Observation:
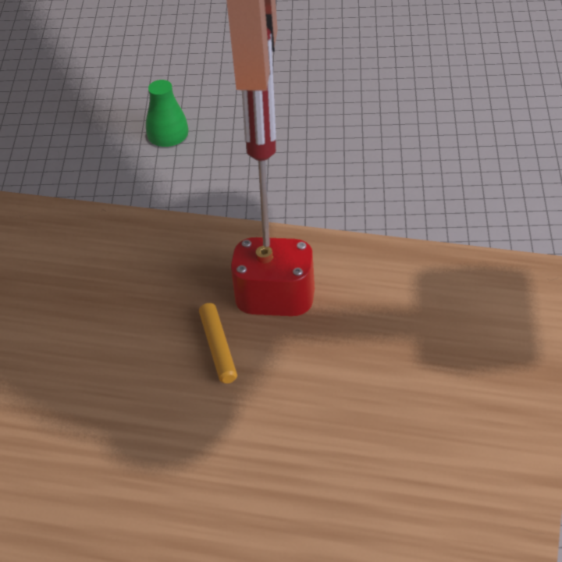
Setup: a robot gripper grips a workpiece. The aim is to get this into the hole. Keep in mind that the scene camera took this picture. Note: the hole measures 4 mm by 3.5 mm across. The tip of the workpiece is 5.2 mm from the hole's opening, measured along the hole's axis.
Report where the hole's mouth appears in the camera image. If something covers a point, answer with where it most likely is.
(264, 251)

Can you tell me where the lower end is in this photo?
(266, 245)

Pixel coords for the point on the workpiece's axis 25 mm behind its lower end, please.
(263, 197)

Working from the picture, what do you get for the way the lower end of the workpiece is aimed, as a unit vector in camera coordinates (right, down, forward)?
[0.04, 0.82, 0.57]

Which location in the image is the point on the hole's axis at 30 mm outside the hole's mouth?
(259, 203)

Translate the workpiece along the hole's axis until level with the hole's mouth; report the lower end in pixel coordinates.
(267, 253)

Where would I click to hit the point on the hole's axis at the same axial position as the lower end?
(263, 243)

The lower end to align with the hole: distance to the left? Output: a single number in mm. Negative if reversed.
1

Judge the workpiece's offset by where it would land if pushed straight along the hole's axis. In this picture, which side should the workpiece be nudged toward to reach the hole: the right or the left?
It should be nudged toward the left.

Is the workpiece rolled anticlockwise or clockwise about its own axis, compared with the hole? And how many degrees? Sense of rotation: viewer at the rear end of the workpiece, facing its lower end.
Can't tell exactly from this view: somewhere between 24.0° clockwise and 22.0° anticlockwise. I'd look again from closer, or from another side.

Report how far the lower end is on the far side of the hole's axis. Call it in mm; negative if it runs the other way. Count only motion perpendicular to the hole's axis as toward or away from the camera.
-1

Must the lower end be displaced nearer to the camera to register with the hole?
no

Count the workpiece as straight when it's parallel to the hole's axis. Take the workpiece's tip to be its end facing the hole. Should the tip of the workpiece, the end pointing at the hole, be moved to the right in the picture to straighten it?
Yes

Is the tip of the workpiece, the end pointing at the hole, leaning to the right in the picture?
No

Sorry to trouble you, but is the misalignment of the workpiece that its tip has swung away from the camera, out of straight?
No

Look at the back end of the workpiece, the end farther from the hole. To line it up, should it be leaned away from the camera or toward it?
Toward it
